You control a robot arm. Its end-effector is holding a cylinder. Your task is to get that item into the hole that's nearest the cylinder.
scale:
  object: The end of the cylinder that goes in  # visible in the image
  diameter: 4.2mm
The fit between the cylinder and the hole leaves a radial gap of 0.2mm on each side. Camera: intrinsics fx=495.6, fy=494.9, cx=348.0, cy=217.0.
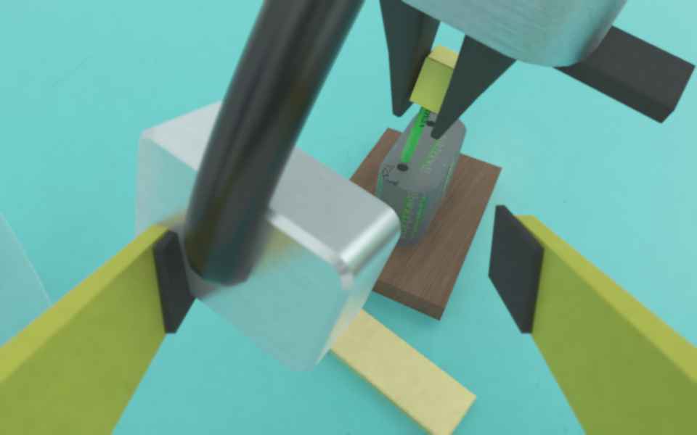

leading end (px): (403, 161)
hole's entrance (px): (402, 167)
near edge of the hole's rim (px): (401, 171)
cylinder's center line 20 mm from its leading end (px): (420, 123)
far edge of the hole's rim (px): (403, 163)
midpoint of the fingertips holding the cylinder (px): (423, 117)
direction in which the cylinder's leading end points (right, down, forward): [-0.23, 0.64, 0.73]
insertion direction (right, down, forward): [-0.09, 0.68, 0.73]
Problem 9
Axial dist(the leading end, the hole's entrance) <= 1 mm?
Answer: yes
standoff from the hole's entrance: 0.4 mm
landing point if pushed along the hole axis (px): (403, 162)
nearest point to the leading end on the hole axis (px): (402, 166)
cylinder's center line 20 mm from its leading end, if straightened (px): (412, 121)
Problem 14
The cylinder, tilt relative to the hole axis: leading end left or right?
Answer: left
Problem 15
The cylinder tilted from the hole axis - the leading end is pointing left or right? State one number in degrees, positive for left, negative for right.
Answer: 8
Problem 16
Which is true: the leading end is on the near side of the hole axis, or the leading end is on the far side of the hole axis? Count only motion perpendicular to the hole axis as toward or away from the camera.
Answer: far side
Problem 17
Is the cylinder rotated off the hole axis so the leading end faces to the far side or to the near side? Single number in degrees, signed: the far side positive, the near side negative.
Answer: 0
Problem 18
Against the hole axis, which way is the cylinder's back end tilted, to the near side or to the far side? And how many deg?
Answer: 0°
